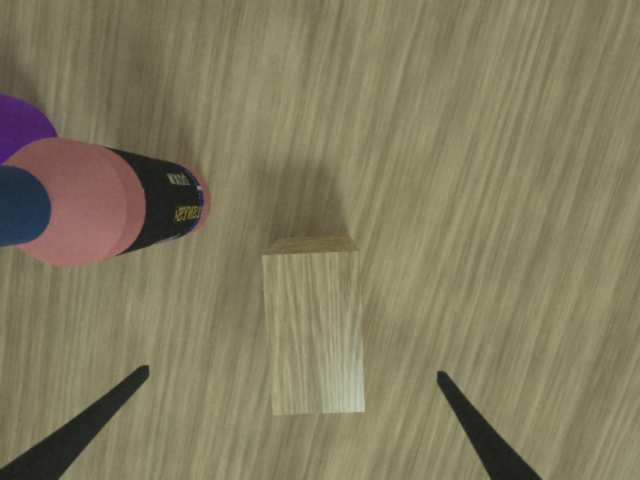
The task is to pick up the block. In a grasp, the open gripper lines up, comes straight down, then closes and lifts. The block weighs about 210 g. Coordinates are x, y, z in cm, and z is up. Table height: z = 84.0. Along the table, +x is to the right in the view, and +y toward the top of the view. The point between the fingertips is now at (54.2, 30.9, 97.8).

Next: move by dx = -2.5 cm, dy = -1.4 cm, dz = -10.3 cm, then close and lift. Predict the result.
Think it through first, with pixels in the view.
Open fingertips: (195, 308) and (346, 310)
Their height above the table: 3.4 cm
Way in: a finger hits the block at (350, 330).
Answer: A finger hits the block on the way in.
